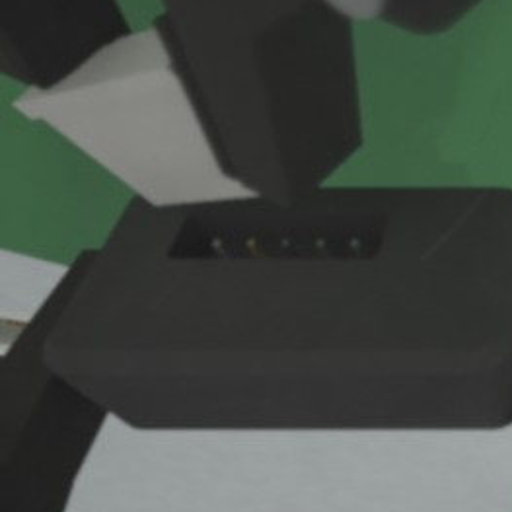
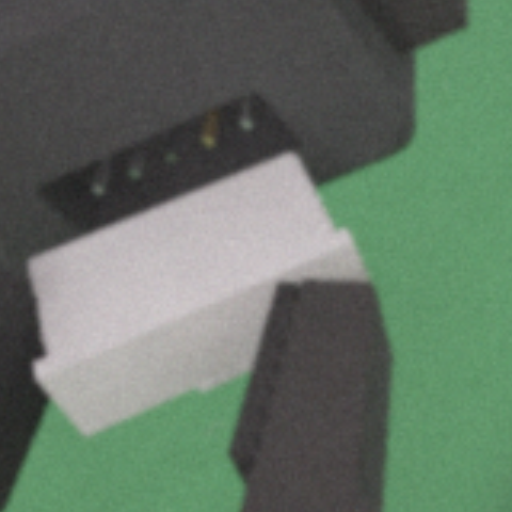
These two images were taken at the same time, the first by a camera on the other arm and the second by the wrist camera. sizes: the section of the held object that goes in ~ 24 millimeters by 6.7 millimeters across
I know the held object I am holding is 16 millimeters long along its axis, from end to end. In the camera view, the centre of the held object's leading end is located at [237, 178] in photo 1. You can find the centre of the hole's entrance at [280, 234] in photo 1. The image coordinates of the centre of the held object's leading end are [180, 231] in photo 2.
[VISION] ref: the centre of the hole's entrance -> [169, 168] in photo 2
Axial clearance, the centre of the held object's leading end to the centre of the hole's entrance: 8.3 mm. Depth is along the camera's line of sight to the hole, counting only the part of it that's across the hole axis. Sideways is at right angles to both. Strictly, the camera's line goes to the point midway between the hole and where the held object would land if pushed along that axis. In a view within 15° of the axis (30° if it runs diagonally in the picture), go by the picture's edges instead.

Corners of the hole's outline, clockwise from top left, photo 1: [189, 211], [390, 211], [377, 259], [164, 259]
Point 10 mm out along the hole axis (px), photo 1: [241, 174]
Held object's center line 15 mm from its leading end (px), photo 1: [114, 68]
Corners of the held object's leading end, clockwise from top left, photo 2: [24, 259], [293, 149], [319, 205], [65, 313]
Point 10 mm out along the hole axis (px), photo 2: [153, 244]
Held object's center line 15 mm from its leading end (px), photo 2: [218, 334]
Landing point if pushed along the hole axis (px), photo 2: [191, 169]
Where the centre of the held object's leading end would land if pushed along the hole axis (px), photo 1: [269, 228]
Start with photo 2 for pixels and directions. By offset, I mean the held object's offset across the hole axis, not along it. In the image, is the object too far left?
No
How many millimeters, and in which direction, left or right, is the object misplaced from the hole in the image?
2 mm, right
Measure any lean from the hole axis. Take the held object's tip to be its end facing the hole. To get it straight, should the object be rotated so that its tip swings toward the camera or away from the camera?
Toward the camera
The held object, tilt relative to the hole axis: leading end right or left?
Left
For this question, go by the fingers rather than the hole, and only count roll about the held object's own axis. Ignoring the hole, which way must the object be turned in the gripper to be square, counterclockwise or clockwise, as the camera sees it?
It must be turned clockwise in the gripper.
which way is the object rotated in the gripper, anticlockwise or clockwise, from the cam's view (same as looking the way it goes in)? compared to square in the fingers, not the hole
anticlockwise
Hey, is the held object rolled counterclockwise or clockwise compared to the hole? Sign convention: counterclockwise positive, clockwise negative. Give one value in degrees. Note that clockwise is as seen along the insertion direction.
-15
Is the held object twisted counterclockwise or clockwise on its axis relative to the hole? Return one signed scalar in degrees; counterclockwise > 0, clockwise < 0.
-15
